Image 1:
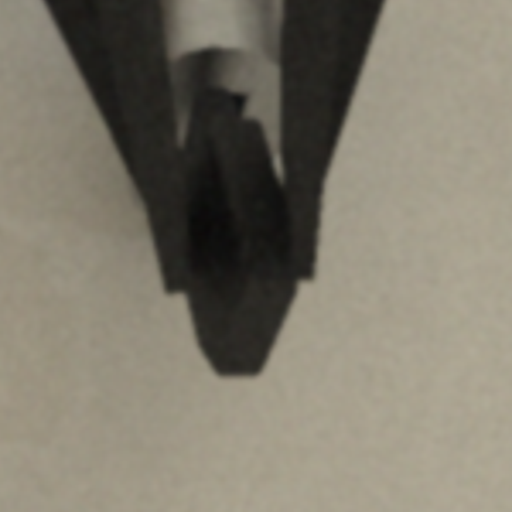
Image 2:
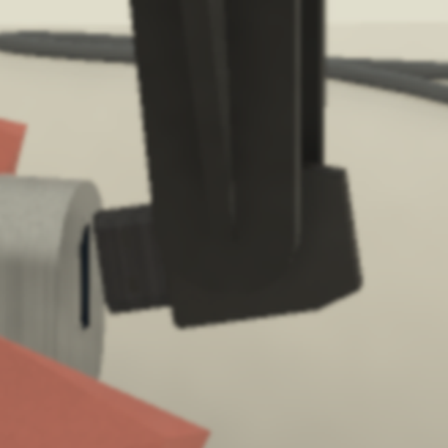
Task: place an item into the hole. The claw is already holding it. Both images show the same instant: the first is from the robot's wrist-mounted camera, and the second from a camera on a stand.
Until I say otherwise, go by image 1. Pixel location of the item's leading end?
(200, 135)

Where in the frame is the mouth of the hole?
(217, 134)

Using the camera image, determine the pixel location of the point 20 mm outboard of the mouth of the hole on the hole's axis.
(226, 259)

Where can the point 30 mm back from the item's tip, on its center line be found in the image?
(247, 305)

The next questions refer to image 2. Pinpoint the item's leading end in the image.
(101, 263)

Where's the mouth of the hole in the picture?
(84, 278)

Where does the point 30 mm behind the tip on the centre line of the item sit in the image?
(321, 233)

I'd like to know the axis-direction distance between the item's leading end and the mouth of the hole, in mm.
3 mm

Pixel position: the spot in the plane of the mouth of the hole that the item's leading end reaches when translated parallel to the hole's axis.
(76, 262)

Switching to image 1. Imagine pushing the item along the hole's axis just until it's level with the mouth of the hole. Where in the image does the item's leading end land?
(198, 113)

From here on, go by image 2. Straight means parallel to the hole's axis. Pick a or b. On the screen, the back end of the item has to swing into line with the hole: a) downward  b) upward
a

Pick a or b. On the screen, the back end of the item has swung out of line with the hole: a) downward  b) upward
b

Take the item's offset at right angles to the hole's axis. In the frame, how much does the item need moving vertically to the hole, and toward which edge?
2 mm, toward the bottom edge

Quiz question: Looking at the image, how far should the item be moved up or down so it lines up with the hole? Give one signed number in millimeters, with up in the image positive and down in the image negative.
-2 mm

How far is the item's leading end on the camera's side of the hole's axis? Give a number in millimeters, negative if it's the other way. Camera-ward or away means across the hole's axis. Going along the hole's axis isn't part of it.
+4

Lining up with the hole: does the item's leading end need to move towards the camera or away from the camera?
away

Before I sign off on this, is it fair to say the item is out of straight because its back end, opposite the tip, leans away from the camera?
Yes

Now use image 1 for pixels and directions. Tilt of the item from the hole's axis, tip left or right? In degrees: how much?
left, 8.8°
